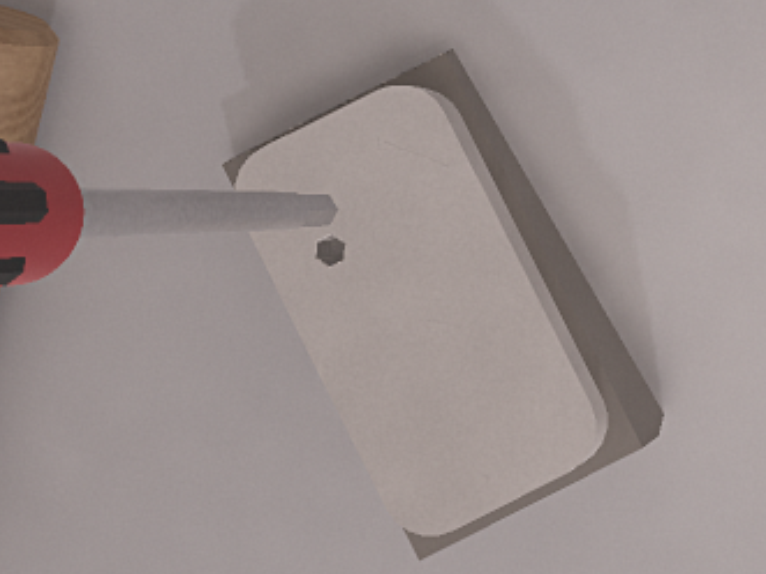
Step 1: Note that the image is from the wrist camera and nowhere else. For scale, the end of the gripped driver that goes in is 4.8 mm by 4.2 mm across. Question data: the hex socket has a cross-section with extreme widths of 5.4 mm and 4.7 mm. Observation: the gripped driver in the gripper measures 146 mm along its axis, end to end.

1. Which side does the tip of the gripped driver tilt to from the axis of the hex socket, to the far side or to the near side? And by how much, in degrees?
far side, 1°
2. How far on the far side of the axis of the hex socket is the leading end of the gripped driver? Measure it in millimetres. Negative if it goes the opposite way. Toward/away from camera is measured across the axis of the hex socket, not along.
-23.8
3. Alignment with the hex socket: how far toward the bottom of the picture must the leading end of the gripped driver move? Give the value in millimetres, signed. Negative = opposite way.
+6.0
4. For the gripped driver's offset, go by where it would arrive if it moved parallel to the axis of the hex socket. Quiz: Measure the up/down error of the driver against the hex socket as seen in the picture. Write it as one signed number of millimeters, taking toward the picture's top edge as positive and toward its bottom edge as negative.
+6.0 mm
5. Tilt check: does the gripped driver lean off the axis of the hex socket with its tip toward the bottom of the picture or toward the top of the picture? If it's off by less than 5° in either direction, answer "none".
none
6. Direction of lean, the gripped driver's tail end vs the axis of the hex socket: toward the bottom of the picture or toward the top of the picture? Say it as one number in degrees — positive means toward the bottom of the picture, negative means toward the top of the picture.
0
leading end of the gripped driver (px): (321, 210)
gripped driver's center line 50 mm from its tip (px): (129, 212)
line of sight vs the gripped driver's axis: 21°
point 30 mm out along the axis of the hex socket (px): (250, 257)
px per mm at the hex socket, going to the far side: 5.9
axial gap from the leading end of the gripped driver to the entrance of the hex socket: 61.2 mm
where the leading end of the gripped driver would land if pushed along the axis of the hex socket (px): (467, 205)
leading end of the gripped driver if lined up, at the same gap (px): (143, 267)
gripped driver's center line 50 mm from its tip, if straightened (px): (120, 217)
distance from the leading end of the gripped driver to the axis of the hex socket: 24.5 mm
